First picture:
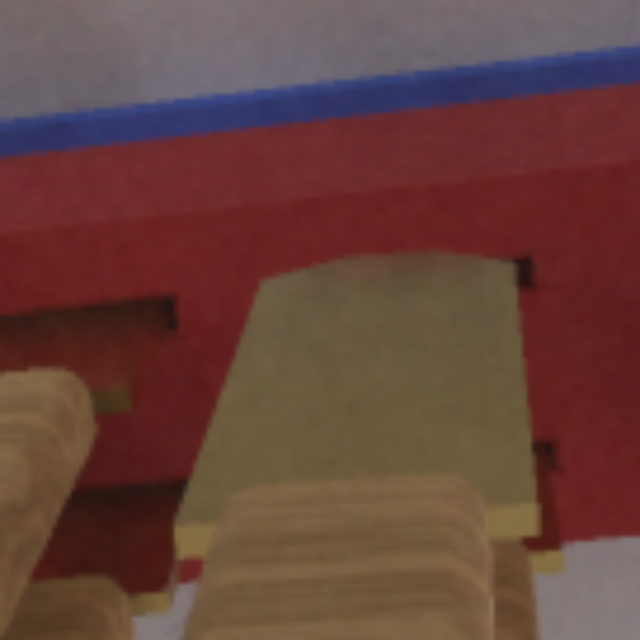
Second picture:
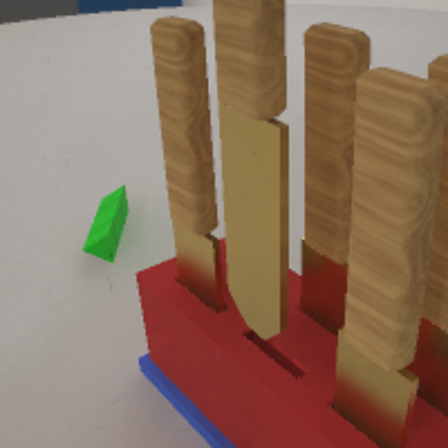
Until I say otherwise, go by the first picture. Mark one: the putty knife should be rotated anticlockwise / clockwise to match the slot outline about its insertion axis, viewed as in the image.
anticlockwise

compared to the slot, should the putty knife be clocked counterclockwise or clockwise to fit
counterclockwise

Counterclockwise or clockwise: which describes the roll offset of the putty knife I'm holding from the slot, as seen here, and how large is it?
Clockwise, 2.2°.

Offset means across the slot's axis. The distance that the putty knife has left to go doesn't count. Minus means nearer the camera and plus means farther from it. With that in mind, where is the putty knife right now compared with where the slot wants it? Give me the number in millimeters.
-6.6 mm

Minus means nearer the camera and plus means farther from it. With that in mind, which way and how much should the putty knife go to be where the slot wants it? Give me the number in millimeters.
+6.6 mm

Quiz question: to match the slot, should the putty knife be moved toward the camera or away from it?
Away from it

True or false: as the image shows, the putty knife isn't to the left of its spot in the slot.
False
